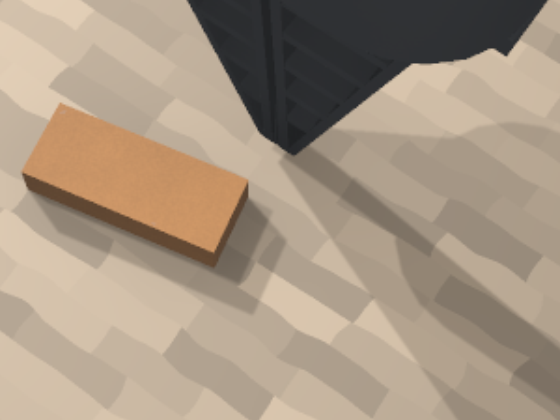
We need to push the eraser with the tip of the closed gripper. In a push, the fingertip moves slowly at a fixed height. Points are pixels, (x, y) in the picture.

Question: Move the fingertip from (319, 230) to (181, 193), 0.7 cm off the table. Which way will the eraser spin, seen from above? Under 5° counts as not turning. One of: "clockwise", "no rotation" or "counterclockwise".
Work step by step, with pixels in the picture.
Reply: In the picture, it goes mostly left.
The center of mass is at (136, 184).
The push's line passes through the center of mass.
Pushing left, through the center of mass, slides it with almost no turn.
Answer: no rotation
